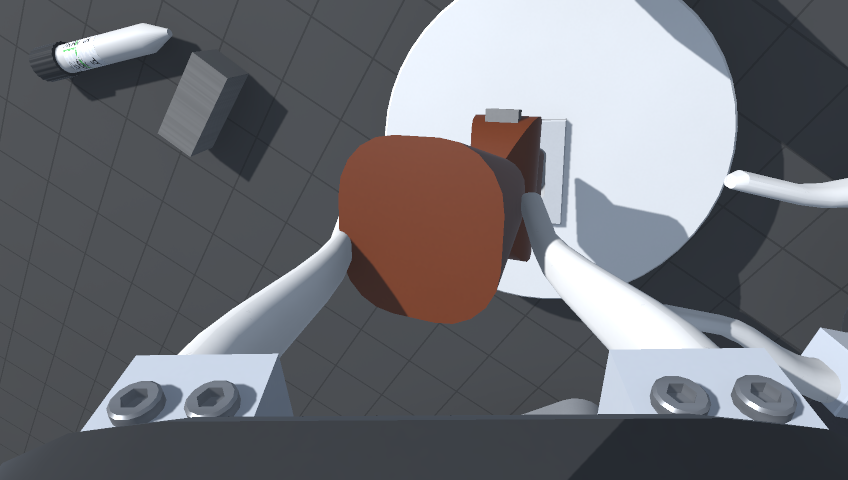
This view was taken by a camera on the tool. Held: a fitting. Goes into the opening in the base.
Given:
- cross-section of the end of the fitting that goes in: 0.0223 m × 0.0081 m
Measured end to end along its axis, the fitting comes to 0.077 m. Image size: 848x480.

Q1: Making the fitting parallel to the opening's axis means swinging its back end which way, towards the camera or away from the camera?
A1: away

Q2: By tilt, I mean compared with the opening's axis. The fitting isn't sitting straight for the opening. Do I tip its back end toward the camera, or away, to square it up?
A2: Away

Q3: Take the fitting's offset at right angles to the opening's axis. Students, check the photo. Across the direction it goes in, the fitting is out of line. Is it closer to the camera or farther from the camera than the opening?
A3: Closer

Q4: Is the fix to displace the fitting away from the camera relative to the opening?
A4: Yes

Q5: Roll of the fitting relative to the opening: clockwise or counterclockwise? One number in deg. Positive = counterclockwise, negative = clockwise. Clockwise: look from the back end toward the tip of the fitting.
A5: -1.7

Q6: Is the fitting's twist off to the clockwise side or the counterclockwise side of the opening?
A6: clockwise

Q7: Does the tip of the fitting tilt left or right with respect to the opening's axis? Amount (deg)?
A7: right, 14.2°

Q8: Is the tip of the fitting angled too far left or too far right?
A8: Too far right

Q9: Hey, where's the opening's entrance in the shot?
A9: (530, 174)

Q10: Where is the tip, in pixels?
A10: (529, 175)

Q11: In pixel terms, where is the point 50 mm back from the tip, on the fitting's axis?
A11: (470, 204)

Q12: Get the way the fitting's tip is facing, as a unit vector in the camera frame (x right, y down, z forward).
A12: [0.44, -0.24, 0.87]

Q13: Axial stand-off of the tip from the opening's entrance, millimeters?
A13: 17.3 mm

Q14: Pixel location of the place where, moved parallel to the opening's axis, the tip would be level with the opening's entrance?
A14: (531, 160)
